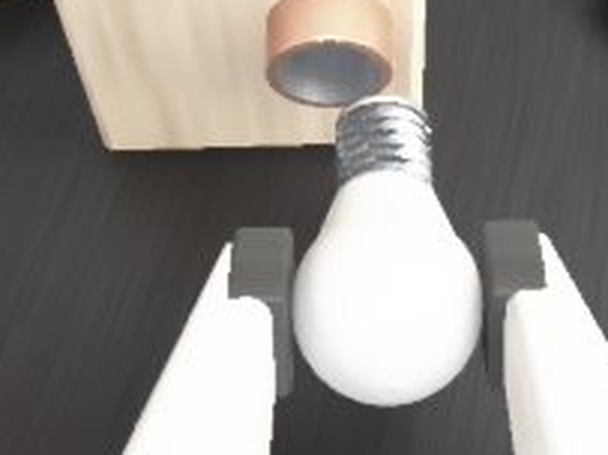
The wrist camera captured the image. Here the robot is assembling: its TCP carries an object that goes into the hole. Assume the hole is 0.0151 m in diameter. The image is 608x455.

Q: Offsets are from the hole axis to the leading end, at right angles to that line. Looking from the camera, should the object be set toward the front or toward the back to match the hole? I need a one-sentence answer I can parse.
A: It should be set toward the front.

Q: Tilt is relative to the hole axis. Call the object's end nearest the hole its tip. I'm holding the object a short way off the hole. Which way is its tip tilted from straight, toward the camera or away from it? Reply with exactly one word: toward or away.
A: away

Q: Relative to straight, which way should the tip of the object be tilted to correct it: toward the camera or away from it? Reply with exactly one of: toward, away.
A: toward

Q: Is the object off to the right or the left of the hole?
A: It's off to the right.

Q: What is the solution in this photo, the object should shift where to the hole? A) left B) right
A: A
